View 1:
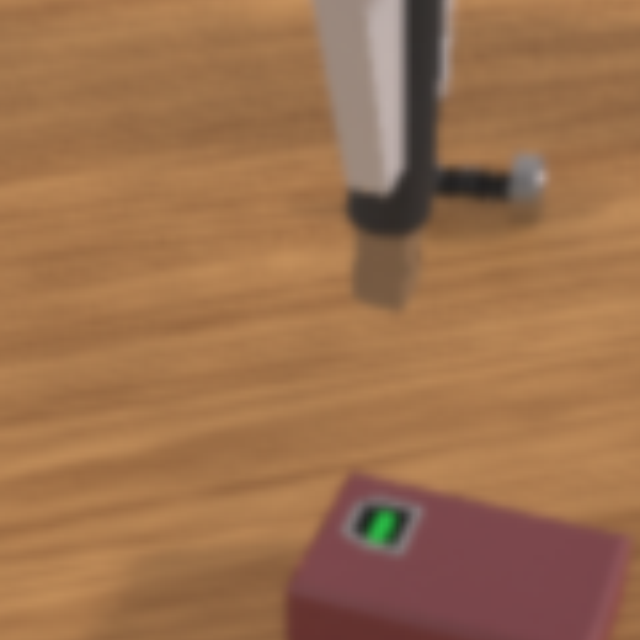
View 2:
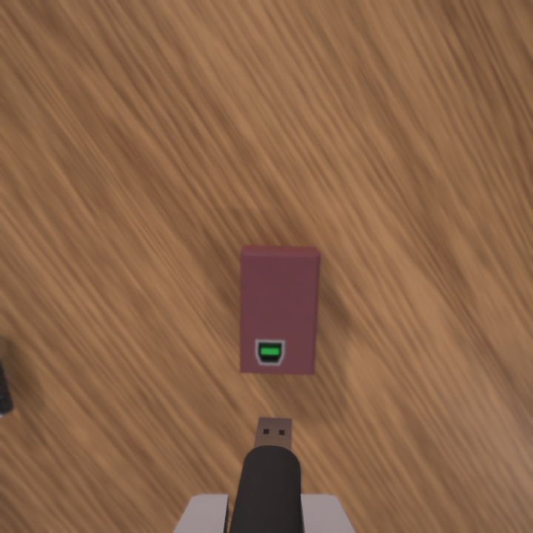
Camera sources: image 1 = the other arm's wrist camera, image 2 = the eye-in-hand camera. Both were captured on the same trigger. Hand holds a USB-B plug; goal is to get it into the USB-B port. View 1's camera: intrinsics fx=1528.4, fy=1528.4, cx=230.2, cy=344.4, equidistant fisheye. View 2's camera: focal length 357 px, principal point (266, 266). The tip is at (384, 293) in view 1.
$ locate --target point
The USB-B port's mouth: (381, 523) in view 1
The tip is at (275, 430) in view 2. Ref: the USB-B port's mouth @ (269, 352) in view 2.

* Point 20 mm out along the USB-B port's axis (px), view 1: (381, 424)
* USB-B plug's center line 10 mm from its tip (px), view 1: (388, 228)
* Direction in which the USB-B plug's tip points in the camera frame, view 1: [0.01, 0.82, 0.57]
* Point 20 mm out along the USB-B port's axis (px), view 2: (269, 381)
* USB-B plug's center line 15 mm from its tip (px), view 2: (270, 477)
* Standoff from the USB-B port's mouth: 4.47 cm
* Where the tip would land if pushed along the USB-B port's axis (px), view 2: (275, 350)
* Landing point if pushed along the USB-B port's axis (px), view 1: (383, 533)

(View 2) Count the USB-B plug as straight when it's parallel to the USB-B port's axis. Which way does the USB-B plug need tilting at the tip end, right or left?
Left

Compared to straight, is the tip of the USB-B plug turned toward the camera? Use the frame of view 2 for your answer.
No

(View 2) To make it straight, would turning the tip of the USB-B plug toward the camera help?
Yes

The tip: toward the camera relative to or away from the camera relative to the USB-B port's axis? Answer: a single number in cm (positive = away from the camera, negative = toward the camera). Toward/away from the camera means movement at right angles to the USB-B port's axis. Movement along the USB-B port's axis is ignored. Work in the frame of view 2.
-0.10

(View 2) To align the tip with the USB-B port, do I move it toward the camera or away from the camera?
Away

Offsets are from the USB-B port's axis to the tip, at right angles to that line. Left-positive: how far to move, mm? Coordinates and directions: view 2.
1.9 mm

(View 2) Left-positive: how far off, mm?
-1.9 mm

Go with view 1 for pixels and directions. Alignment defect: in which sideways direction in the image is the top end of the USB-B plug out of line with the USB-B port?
Right

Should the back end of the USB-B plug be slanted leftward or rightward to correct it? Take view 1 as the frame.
It should be slanted leftward.

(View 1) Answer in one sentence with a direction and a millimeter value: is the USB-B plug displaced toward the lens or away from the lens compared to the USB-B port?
It is displaced 2.1 mm toward the lens.

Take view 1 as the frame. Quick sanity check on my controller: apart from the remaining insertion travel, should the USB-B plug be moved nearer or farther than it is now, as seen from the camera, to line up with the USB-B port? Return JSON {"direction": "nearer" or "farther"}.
{"direction": "farther"}
